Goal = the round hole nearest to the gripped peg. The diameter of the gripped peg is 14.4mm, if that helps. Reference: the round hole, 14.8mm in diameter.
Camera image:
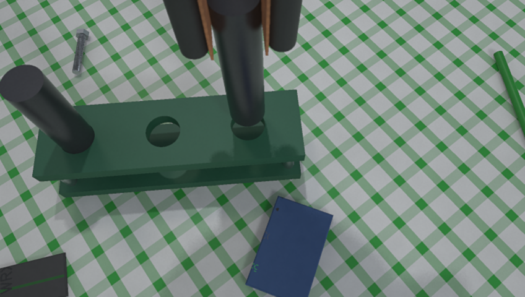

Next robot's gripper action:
Move the gripped peg 0.0015 m to the near side. Then slide it straight in.
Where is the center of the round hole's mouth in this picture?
[247, 124]
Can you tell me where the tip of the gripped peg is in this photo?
[247, 110]
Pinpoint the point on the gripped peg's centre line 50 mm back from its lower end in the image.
[238, 33]
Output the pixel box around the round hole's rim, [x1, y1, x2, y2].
[230, 109, 265, 140]
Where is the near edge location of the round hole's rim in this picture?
[249, 140]
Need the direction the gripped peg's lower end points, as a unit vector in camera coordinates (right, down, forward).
[0.01, 0.37, 0.93]
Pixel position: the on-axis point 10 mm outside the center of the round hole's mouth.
[246, 113]
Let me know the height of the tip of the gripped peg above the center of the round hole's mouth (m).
0.0099 m
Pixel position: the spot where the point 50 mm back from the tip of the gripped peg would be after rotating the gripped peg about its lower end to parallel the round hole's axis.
[239, 30]
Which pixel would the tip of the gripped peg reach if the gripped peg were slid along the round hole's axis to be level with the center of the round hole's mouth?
[248, 121]
